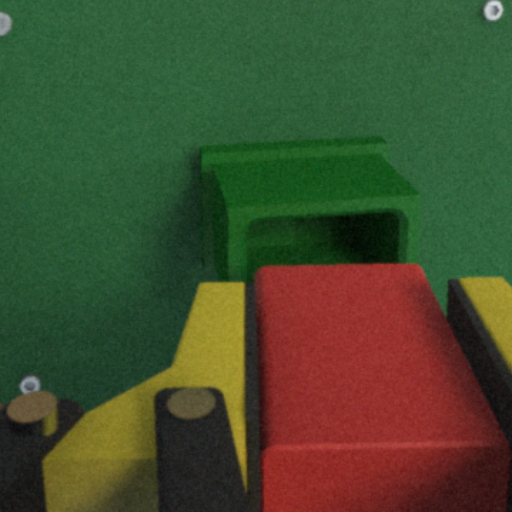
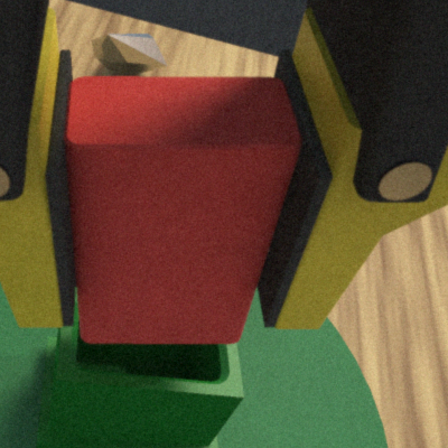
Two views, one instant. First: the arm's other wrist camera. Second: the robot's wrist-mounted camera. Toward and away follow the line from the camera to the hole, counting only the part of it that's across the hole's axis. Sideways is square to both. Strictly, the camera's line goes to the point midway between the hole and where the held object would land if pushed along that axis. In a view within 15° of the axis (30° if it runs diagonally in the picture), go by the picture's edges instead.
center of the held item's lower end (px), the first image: (338, 303)
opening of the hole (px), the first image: (325, 259)
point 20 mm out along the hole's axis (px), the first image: (361, 322)
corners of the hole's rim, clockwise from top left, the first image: (247, 225), (402, 213), (398, 290), (247, 304)
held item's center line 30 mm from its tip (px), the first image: (370, 439)
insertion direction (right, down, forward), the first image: [-0.17, -0.23, 0.96]
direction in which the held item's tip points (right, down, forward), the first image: [-0.01, -0.23, 0.97]
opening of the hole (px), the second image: (150, 338)
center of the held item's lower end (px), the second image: (159, 310)
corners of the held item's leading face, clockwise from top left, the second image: (83, 278), (231, 279), (242, 345), (79, 344)
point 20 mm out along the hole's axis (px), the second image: (176, 269)
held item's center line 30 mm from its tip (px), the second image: (173, 170)
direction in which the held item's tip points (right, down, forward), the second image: [0.00, 0.61, 0.79]
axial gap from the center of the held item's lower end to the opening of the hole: 11.3 mm
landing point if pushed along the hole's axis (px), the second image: (145, 346)
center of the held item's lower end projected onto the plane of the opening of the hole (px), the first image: (319, 269)
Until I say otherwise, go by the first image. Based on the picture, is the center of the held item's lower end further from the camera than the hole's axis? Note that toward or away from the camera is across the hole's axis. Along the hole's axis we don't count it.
yes
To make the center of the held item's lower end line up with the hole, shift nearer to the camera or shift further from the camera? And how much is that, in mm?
nearer, 1.2 mm
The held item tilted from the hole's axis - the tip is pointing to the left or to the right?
right
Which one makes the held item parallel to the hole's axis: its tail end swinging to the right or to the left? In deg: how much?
right, 7.9 degrees
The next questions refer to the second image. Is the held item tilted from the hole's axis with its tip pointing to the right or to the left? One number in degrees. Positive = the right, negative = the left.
8.5
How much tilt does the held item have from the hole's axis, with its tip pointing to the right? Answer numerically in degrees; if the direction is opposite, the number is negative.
8.5
